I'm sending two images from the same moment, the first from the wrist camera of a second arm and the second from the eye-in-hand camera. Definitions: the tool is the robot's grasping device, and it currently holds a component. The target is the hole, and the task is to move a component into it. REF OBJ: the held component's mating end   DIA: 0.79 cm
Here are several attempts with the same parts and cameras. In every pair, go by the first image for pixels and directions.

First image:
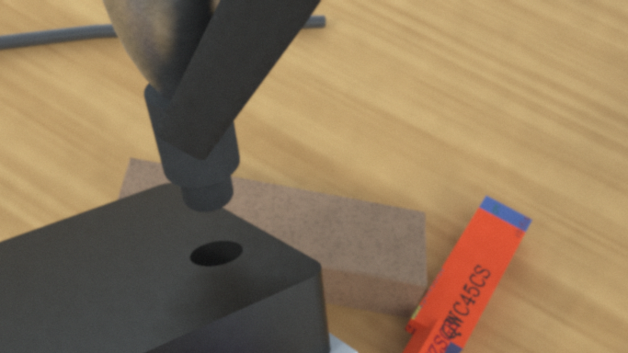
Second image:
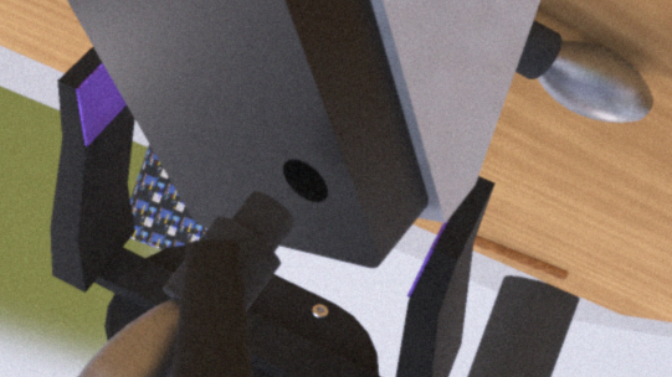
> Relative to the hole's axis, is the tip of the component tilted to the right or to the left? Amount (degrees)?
Right, 1 degree

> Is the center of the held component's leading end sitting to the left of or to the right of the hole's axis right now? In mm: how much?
0 mm

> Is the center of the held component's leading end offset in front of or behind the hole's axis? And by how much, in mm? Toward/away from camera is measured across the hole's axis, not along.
Behind, 3 mm

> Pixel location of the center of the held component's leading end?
(208, 196)

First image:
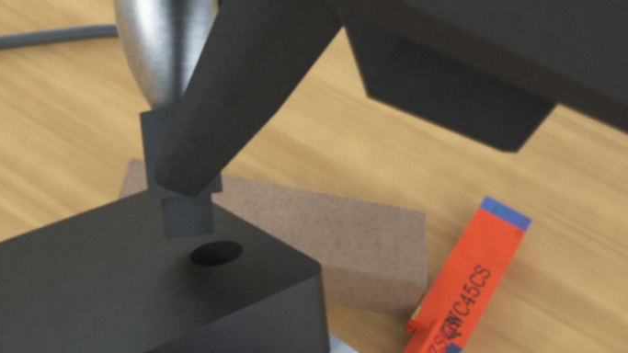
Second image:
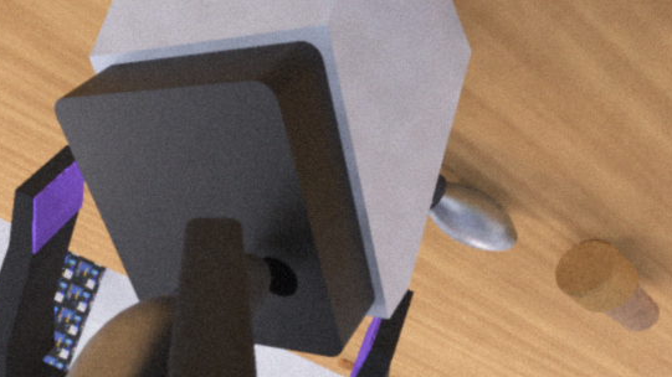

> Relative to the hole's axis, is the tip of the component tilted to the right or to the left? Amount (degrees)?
Left, 5 degrees

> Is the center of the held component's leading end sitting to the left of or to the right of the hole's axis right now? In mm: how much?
Left, 3 mm

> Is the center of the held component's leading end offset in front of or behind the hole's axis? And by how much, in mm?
Behind, 1 mm

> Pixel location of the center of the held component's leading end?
(190, 235)

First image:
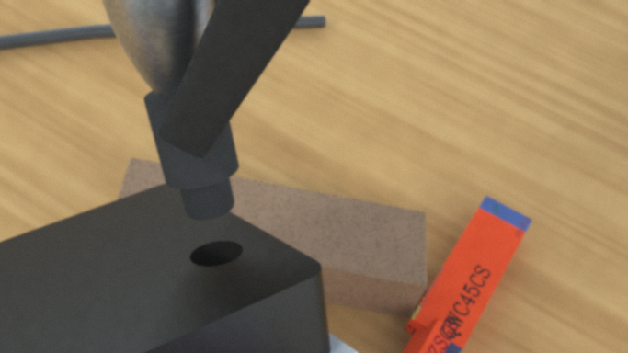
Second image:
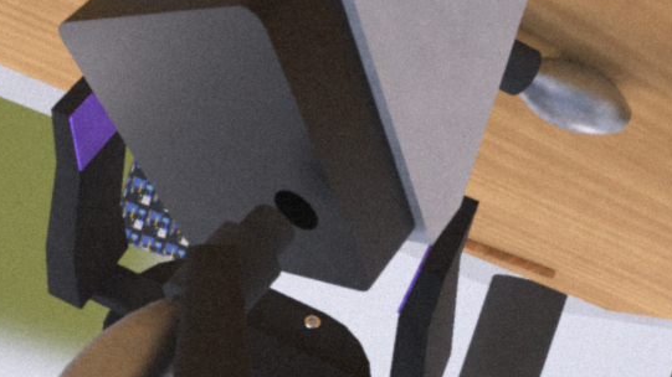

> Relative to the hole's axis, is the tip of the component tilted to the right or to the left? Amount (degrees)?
Right, 3 degrees

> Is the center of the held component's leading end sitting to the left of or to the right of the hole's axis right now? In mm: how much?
0 mm

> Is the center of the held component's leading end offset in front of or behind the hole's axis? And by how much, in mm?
Behind, 4 mm

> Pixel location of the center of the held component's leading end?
(210, 208)

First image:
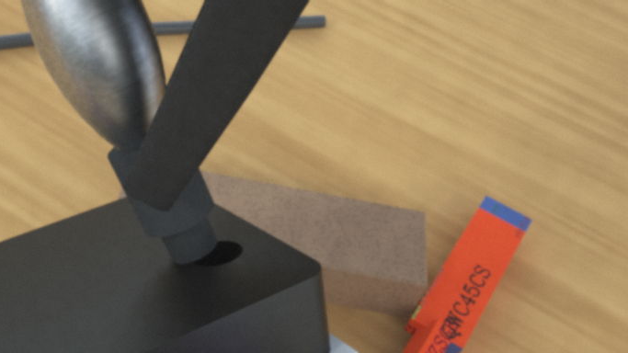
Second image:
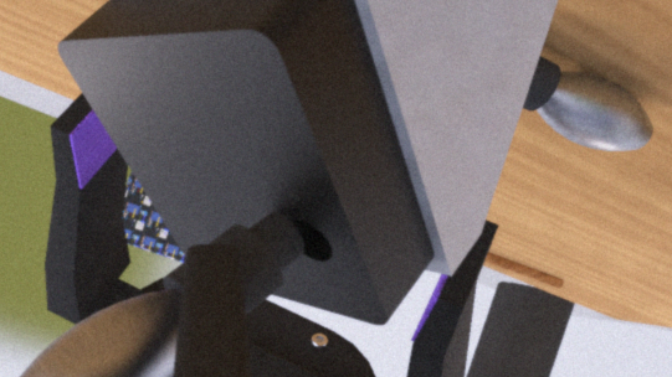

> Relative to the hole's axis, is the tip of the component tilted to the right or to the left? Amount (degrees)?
Right, 12 degrees

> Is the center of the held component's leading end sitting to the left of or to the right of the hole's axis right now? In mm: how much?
Left, 3 mm

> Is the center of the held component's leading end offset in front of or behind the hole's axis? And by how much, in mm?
Behind, 1 mm

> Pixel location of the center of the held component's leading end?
(194, 249)

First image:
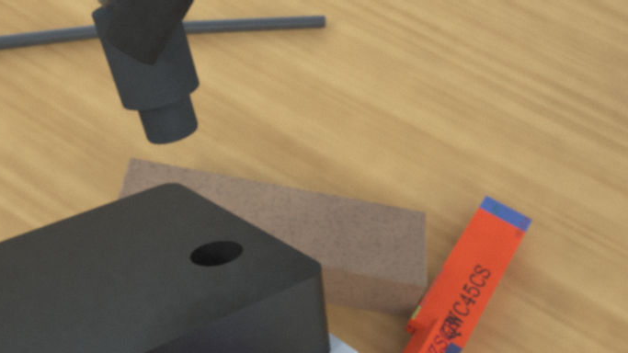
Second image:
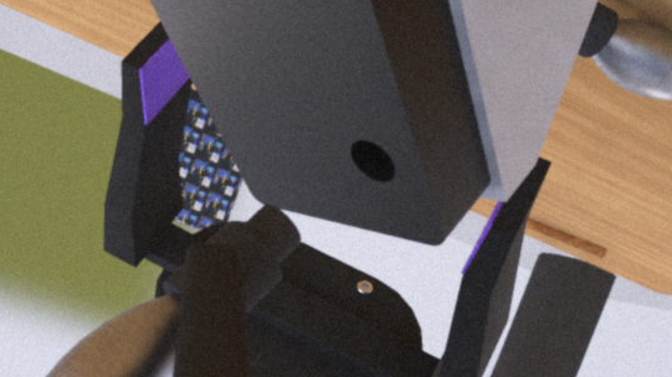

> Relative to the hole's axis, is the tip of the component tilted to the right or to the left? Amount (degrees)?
Right, 6 degrees

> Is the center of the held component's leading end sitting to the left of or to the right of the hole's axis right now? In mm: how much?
Left, 3 mm

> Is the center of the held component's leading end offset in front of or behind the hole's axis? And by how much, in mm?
Behind, 3 mm

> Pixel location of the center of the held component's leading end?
(173, 133)

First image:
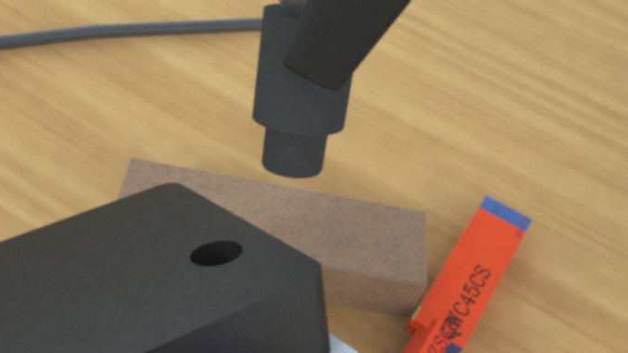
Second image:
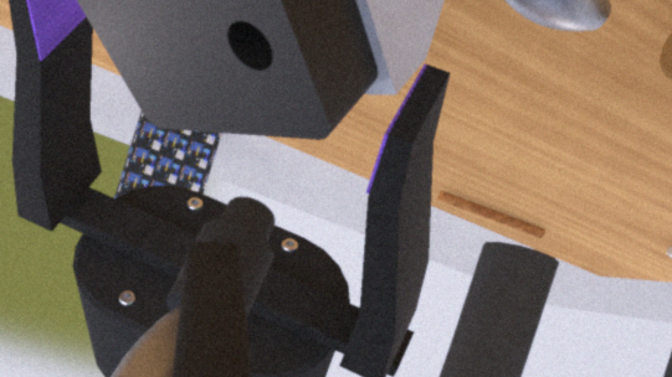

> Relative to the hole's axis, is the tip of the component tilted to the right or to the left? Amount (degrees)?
Left, 14 degrees

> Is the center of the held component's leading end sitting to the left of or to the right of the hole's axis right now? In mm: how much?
Right, 12 mm

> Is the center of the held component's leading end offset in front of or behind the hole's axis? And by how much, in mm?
In front, 13 mm

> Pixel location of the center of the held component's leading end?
(291, 167)
